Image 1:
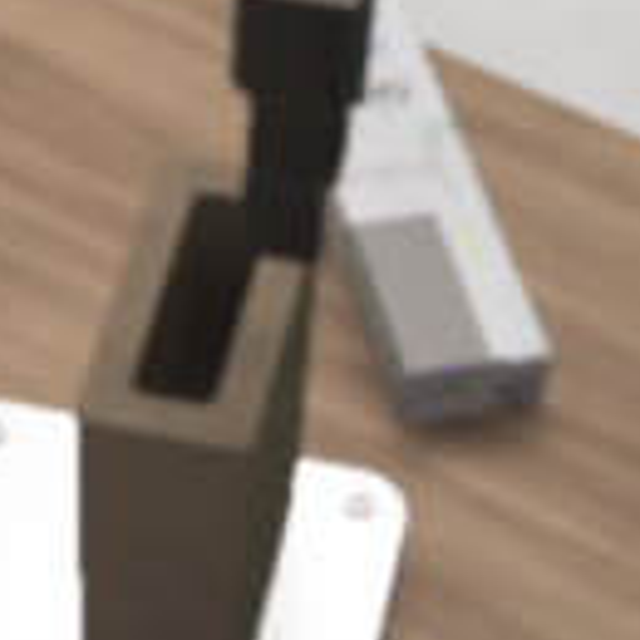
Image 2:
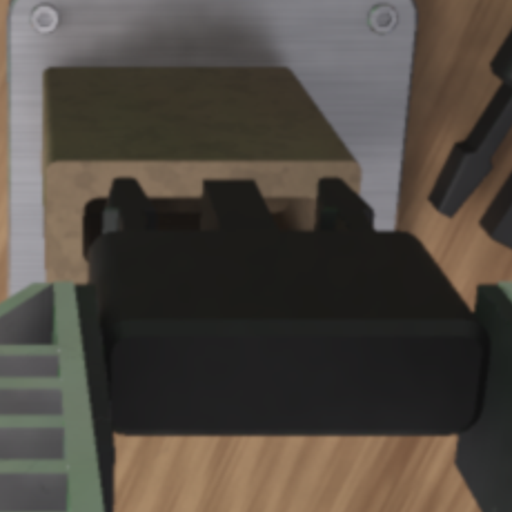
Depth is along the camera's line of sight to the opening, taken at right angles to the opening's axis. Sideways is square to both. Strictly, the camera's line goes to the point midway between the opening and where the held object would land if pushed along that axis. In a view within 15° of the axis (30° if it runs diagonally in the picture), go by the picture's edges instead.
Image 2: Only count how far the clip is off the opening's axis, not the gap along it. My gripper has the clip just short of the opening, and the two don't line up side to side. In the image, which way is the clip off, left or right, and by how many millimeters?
Right, 3 mm
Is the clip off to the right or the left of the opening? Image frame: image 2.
It's off to the right.
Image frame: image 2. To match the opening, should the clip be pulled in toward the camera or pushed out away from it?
Pushed out
